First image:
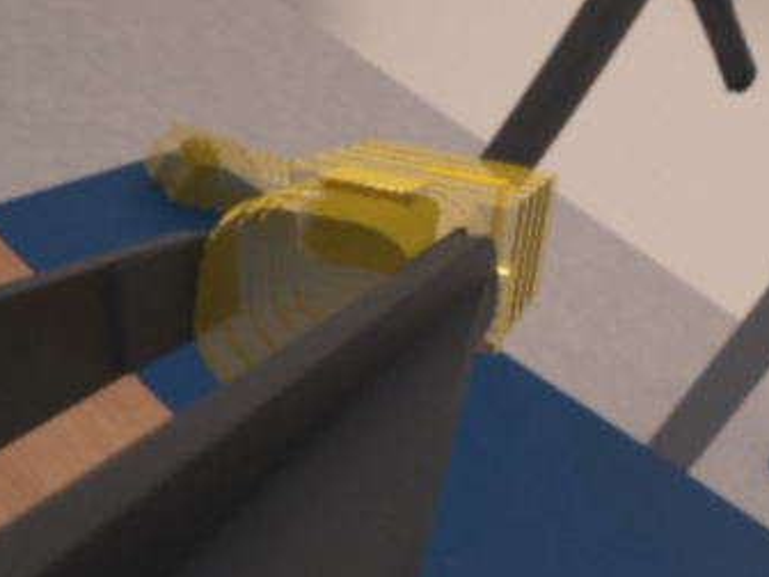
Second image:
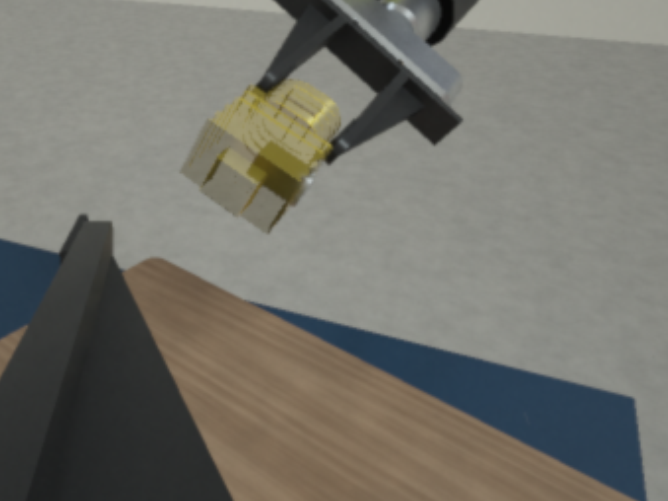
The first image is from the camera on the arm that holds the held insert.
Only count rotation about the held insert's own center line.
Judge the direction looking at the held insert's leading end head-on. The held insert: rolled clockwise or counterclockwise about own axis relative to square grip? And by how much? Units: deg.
11 degrees counterclockwise
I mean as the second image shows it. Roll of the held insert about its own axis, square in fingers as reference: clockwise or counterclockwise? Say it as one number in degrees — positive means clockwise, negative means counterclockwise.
-11
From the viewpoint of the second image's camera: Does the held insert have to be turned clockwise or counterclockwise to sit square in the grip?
Clockwise
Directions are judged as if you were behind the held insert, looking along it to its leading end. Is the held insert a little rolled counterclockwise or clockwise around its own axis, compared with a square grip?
Clockwise
